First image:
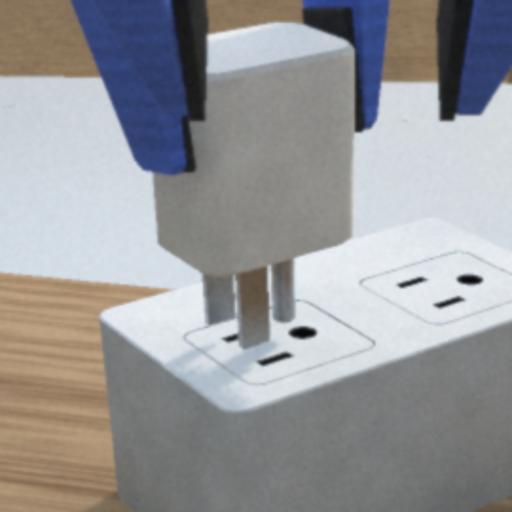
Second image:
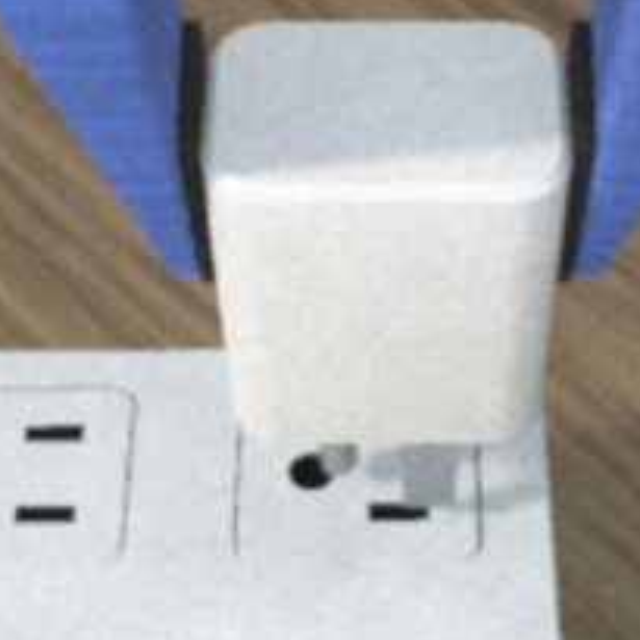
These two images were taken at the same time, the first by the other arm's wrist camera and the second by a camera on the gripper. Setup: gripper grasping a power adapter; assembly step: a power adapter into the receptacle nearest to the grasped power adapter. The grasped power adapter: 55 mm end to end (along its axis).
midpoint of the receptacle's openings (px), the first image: (278, 340)
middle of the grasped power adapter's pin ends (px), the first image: (259, 326)
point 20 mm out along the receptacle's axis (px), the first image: (276, 246)
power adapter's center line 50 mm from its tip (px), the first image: (249, 72)
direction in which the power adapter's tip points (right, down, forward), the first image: [0.01, 0.84, 0.55]
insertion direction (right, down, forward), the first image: [0.01, 0.84, 0.55]
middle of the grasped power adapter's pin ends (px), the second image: (386, 462)
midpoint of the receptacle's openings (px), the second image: (358, 471)
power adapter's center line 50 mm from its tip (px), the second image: (386, 139)
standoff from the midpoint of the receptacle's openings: 3.5 mm
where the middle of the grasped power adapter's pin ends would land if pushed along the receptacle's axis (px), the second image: (386, 479)
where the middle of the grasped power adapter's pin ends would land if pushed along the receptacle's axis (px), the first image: (259, 342)

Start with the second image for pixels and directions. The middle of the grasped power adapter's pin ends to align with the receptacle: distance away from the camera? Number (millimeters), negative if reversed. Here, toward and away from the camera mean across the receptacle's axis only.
1.4

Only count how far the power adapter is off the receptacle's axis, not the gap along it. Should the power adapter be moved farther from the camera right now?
Yes

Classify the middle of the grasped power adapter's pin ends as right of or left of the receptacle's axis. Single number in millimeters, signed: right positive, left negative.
3.6

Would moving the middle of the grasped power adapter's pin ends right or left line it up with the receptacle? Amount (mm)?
left, 3.6 mm

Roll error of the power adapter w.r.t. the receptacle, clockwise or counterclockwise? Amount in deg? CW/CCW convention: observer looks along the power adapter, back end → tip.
clockwise, 1 degree
